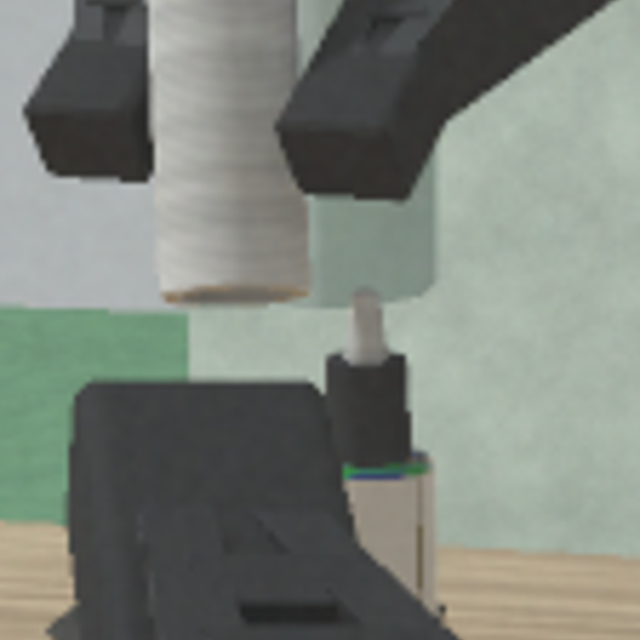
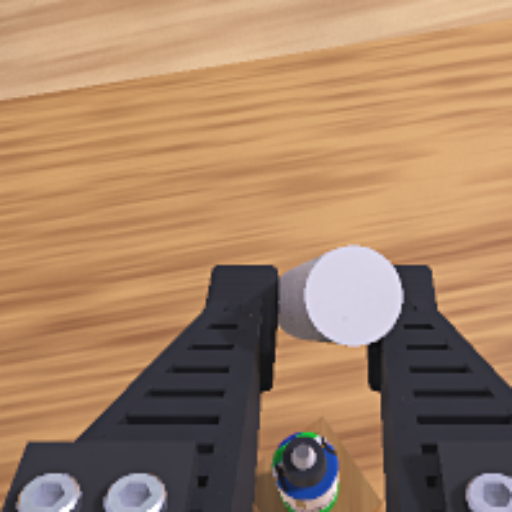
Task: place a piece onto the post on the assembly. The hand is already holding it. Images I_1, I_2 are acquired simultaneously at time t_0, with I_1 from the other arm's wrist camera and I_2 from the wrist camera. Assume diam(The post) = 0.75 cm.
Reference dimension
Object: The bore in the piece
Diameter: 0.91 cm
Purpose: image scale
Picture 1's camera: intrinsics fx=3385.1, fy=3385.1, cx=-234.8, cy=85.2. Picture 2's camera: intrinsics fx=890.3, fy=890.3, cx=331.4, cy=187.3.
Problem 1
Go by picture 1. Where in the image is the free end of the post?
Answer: (365, 292)

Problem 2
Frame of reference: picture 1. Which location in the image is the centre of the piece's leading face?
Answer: (235, 297)

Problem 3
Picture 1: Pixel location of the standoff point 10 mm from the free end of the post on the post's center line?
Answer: (363, 176)

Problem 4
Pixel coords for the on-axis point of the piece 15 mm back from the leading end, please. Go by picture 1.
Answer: (226, 112)

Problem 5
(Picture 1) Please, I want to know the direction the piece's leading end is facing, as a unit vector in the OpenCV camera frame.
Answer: [0.02, 0.98, -0.20]

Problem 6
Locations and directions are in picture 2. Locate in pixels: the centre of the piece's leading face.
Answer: (307, 302)

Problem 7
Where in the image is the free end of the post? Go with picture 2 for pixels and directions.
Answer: (302, 451)

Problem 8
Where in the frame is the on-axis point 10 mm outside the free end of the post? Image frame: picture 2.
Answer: (300, 440)

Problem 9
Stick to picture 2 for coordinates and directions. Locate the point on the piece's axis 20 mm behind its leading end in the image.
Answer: (328, 299)

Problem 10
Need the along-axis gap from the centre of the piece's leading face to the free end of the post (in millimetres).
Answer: 4

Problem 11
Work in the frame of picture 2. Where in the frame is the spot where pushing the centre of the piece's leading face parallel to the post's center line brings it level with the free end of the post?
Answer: (307, 309)

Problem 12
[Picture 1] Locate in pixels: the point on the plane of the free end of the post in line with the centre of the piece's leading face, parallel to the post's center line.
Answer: (236, 345)

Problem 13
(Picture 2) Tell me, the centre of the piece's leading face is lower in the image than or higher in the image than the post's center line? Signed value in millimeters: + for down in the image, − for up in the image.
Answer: -23

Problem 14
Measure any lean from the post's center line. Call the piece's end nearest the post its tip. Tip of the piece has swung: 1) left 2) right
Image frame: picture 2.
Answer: 1

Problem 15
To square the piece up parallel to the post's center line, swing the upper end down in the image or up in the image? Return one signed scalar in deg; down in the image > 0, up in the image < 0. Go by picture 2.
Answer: -16.5

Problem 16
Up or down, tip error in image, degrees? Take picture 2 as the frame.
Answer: Up 16.5°

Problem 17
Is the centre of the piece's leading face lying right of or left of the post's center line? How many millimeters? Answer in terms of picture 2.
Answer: 1 mm right

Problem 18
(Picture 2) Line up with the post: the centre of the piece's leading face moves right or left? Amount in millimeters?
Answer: 1 mm left

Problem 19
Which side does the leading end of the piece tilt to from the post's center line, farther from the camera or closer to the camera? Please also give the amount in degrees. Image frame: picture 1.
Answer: 19.4° closer

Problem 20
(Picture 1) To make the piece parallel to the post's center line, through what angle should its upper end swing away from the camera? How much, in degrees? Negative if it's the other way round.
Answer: -19.4

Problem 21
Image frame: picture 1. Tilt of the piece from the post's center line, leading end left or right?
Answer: Right
